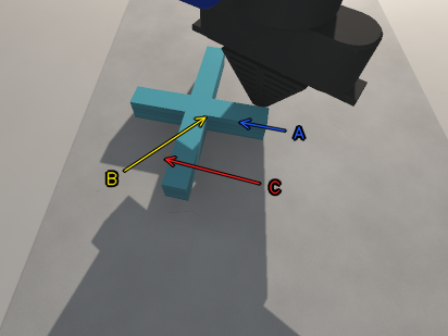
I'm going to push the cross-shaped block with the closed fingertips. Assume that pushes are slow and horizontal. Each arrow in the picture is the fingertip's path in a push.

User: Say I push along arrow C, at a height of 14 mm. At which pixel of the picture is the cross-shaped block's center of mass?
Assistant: (199, 112)

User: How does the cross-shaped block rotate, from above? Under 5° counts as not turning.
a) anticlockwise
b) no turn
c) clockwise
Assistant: c
